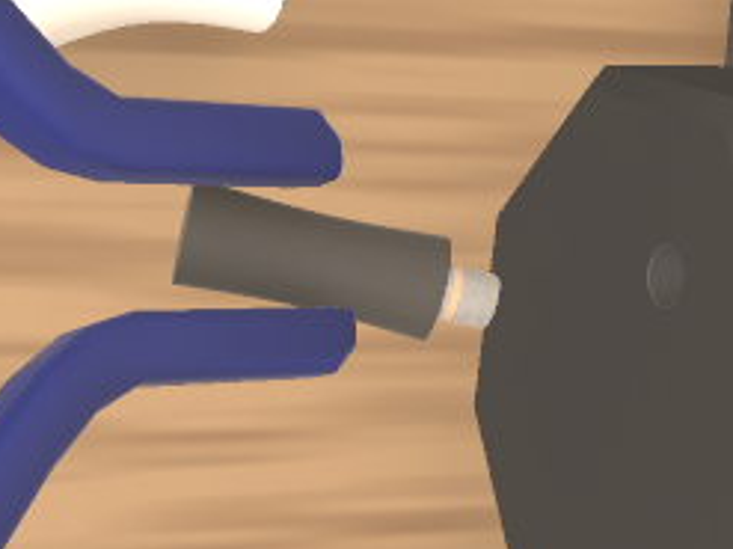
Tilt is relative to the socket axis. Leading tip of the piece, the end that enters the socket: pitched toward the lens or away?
Toward the lens

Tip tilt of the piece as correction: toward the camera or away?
As correction, the tip should be tilted 10° away from the camera.

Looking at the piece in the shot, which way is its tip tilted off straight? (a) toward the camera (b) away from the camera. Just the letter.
a

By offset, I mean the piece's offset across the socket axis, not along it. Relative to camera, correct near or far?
Near

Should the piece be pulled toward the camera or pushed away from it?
pulled

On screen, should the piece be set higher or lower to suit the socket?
higher

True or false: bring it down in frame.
False

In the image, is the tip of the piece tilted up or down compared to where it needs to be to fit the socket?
down

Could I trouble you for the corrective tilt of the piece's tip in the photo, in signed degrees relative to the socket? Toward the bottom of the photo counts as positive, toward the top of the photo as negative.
-15°
